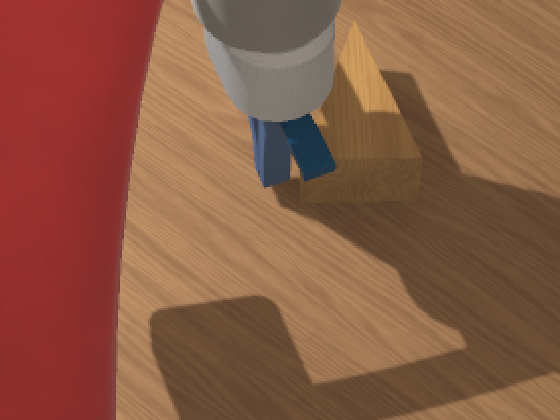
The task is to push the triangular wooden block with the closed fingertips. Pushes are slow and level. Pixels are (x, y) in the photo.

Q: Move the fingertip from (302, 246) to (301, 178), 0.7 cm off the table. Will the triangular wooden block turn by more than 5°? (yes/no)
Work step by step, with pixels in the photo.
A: In the photo, it goes mostly up.
The center of mass is at (357, 133). Projected to the push's height, it's at (357, 147).
The push's line passes left of the center of mass.
Pushing up, left of the center of mass, turns it clockwise.
Answer: yes
